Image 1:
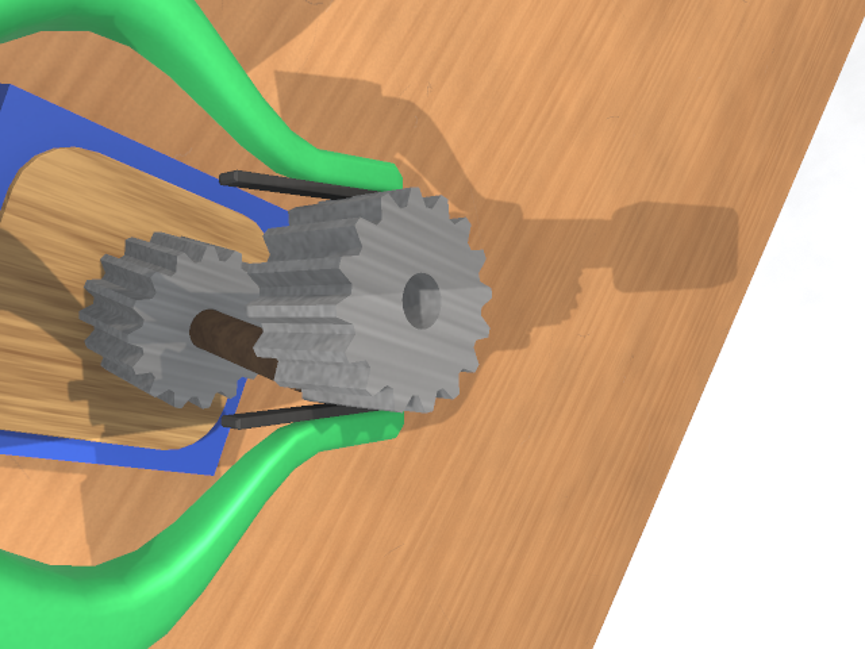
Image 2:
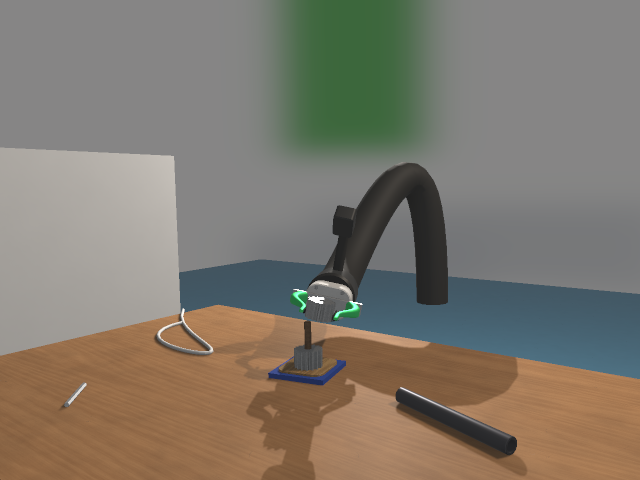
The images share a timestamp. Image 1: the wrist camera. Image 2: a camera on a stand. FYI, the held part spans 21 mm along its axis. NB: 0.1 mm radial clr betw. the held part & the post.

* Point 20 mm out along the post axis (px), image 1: (388, 403)
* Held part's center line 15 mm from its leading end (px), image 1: (393, 301)
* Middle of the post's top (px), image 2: (307, 321)
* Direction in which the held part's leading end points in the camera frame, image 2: [-0.19, 0.98, 0.11]
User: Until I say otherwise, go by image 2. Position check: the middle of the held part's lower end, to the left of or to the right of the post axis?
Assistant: Right
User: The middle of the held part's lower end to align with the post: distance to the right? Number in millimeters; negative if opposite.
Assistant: -12.6
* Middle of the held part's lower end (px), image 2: (318, 318)
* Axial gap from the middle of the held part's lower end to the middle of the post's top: 4.0 mm
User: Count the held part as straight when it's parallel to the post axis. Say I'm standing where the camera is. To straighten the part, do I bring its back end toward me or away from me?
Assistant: Away
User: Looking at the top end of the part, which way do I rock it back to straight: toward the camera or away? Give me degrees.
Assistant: Away from the camera, 2°
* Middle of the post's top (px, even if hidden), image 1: (308, 370)
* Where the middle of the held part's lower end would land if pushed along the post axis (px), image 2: (318, 321)
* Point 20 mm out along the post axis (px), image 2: (307, 304)
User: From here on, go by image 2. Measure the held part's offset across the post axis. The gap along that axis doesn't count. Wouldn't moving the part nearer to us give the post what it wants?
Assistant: No
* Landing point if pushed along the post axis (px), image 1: (314, 297)
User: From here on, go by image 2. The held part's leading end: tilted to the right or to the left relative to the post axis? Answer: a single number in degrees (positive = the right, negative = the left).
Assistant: -12
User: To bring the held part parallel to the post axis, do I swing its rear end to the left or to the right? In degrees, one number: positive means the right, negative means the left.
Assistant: -12
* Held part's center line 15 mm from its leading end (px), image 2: (320, 305)
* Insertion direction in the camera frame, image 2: [0.02, 1.00, 0.09]
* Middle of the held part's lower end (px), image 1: (329, 302)
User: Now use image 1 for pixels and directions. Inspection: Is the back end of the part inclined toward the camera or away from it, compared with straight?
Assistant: The back end is inclined 4° toward the camera.
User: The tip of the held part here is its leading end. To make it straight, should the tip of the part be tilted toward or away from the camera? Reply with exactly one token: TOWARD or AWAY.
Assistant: TOWARD
